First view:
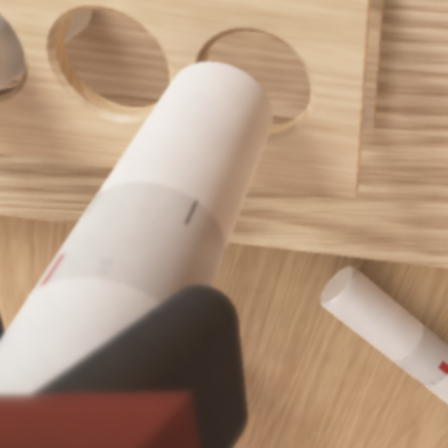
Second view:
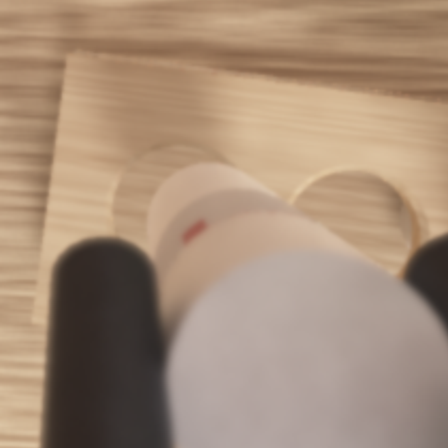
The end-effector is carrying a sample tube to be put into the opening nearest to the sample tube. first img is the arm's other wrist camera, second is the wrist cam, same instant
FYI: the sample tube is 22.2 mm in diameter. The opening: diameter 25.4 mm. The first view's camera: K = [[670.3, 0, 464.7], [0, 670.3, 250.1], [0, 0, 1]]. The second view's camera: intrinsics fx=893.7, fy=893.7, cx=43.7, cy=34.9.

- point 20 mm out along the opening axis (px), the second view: (189, 238)
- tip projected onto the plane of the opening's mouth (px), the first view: (235, 87)
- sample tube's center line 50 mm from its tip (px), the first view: (147, 254)
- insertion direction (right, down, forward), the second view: [0.07, 0.00, 1.00]
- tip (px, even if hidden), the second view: (210, 225)
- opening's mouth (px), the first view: (255, 87)
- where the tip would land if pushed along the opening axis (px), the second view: (203, 213)

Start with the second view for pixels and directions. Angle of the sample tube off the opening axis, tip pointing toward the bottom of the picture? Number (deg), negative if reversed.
+4

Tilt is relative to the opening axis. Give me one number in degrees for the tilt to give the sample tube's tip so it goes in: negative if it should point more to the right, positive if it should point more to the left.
+2°

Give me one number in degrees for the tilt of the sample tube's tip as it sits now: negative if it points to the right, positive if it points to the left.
-2°

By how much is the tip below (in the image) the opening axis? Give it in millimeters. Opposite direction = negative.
-0.2
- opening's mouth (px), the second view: (179, 214)
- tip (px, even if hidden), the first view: (222, 107)
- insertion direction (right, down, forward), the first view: [0.00, -0.59, 0.80]
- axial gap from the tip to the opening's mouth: 10.8 mm
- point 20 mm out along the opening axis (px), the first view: (231, 125)

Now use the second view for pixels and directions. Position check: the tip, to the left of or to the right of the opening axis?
right

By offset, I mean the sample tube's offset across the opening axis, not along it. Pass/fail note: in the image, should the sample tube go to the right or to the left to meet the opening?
To the left

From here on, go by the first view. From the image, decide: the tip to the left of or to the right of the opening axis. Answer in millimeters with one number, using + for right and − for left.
-4.5

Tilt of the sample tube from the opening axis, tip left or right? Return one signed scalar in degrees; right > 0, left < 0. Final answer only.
-2

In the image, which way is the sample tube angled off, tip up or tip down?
Tip up

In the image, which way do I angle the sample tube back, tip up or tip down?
Tip down
